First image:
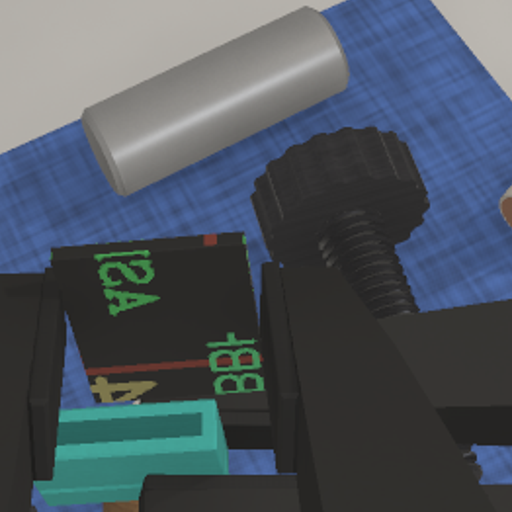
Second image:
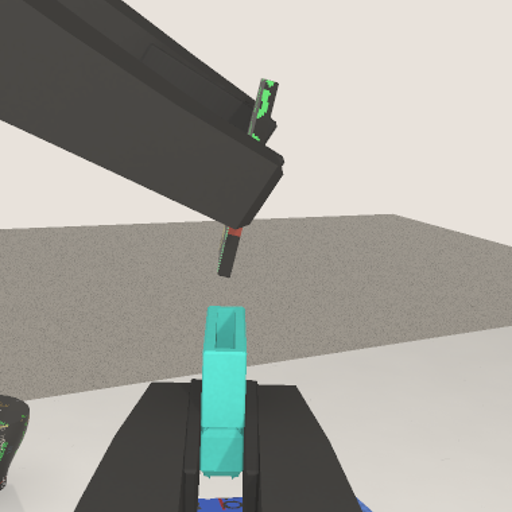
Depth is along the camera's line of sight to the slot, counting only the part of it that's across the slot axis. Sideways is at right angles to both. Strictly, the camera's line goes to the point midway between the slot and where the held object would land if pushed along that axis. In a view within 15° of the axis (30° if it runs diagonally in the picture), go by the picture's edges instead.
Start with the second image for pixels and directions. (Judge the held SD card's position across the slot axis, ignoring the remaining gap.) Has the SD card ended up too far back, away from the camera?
No
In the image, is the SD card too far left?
Yes
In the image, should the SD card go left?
No
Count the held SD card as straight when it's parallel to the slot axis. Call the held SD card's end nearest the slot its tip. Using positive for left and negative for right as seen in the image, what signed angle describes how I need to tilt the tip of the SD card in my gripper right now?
-12°
